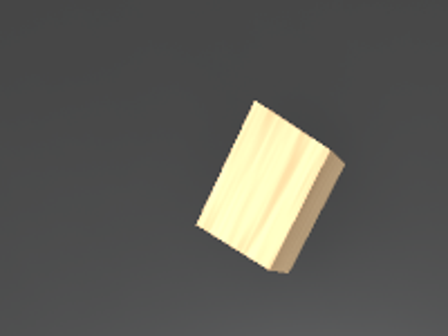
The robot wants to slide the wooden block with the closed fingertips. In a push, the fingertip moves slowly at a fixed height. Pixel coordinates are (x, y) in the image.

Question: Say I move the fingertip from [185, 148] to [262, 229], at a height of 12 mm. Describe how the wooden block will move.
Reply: It slides, and turns counterclockwise by about 40° (seen from above).
